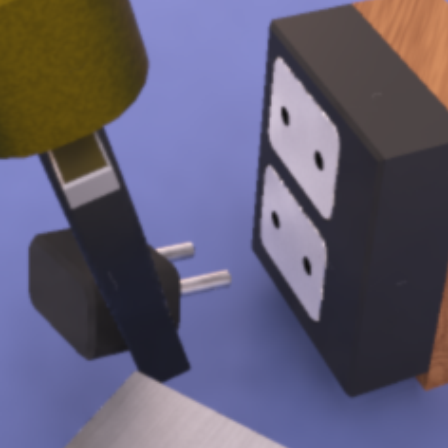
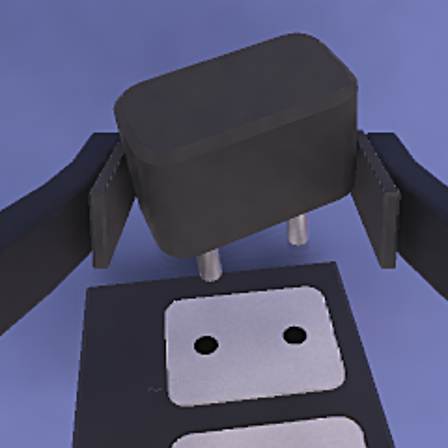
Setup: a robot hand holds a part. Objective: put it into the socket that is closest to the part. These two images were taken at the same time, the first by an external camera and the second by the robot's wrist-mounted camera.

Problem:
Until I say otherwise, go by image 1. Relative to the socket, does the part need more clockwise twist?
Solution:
Yes.
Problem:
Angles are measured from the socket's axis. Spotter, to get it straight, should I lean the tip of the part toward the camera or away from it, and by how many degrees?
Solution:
Toward the camera, 9.2°
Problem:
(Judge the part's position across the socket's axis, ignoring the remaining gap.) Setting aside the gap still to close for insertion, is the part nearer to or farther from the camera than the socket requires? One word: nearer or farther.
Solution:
farther
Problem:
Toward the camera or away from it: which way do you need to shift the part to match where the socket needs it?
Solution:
Toward
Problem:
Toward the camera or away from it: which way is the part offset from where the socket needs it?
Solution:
Away
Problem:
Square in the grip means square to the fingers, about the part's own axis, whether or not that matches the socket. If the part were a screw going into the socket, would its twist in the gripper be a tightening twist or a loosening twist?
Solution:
It would be a loosening twist of 23.7 degrees.
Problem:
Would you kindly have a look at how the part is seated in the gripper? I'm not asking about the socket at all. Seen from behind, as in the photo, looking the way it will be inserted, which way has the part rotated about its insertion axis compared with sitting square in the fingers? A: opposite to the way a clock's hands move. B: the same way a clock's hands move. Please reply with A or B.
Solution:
A
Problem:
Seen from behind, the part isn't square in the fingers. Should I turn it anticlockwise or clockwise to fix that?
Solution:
clockwise
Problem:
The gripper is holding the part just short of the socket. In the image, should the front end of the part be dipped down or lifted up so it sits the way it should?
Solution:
up
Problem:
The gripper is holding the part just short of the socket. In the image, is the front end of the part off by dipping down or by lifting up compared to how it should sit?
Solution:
down
